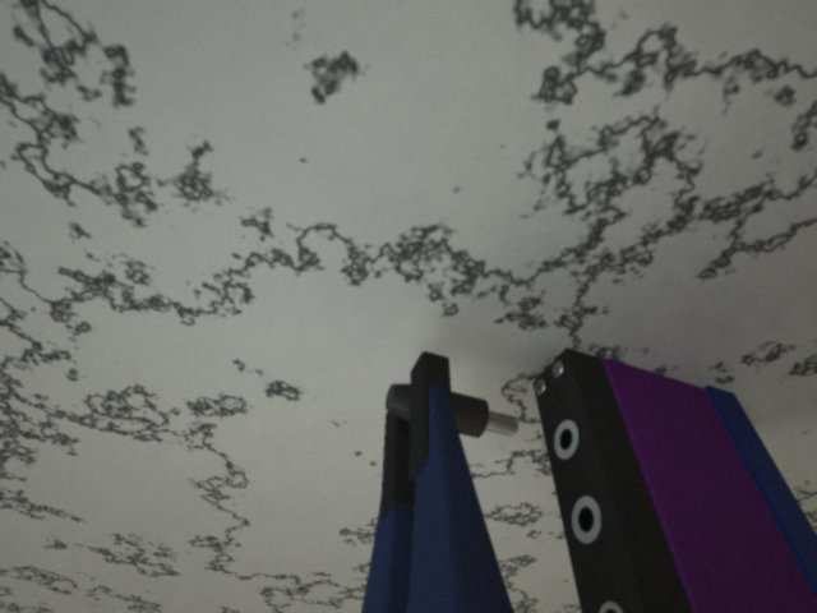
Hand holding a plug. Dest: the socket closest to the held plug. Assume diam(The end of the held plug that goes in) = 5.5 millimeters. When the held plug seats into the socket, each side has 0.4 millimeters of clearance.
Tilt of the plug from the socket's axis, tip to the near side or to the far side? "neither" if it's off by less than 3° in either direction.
neither
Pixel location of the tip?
[515, 426]
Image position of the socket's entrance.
[566, 439]
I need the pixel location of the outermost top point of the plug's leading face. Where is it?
[516, 420]
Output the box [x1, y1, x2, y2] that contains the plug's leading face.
[511, 420, 518, 433]
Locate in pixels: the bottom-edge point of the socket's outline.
[564, 449]
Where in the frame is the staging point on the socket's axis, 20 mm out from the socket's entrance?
[505, 423]
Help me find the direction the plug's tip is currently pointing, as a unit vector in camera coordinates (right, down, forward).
[0.94, 0.27, 0.23]
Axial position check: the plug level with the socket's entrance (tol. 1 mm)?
no
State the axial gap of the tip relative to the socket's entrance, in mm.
16.8
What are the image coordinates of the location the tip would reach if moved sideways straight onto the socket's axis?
[515, 426]
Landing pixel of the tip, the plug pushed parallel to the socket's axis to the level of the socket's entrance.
[565, 439]
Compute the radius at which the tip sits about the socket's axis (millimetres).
0.3
